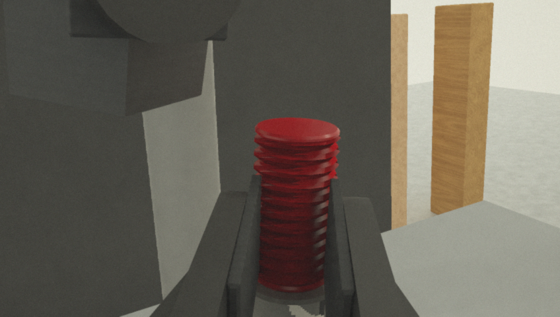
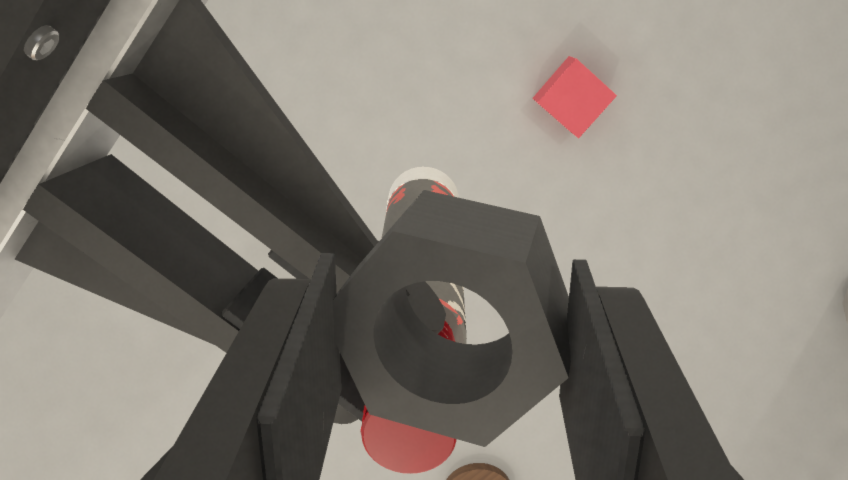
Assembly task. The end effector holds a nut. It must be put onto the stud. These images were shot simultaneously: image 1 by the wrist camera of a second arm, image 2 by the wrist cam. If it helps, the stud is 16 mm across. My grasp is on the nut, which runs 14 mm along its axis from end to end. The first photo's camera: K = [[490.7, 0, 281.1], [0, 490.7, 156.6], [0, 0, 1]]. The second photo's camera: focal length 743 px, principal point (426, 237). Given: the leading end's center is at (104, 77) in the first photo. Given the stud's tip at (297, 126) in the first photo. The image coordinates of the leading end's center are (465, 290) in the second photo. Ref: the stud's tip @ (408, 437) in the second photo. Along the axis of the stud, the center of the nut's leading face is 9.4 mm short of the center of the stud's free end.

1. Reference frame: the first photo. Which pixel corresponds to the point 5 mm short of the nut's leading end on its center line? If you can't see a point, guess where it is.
(105, 44)
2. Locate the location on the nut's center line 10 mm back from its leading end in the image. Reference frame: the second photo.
(448, 328)
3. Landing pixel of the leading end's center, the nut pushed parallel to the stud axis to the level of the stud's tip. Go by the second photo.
(463, 260)
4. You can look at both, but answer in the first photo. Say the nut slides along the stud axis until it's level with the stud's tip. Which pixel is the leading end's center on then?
(109, 137)
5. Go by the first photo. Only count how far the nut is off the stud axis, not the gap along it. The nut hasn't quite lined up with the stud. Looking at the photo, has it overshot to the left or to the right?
It has overshot to the left.
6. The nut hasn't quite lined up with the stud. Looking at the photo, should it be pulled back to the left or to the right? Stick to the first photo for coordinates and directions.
It should be pulled back to the right.
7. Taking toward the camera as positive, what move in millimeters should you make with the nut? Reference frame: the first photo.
-7.6 mm
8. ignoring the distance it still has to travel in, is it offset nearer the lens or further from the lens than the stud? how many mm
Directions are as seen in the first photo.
nearer the lens, 7.6 mm
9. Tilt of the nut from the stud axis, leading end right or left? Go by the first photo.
left
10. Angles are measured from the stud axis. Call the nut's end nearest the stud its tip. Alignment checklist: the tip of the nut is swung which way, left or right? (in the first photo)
left
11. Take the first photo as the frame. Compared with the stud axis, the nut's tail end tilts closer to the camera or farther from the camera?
closer
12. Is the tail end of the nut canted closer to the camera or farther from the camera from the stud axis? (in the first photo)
closer
